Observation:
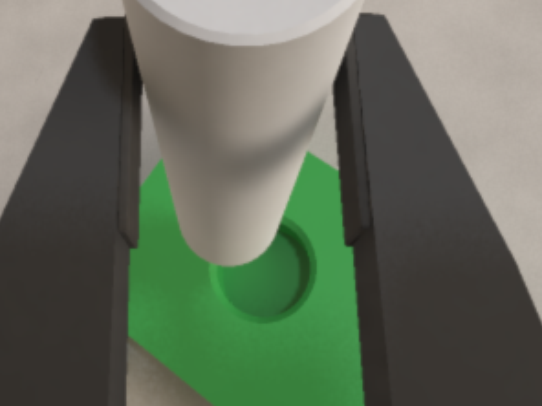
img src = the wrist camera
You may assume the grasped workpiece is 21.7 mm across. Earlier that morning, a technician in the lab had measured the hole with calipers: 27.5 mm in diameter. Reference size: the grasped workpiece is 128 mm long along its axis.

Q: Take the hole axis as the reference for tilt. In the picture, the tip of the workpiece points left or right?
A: left
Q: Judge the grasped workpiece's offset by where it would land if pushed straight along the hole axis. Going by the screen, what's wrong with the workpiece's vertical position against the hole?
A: It's low
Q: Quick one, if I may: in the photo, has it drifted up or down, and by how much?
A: Down, 2 mm
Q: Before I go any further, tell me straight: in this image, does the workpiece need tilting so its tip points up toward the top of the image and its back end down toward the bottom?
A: No
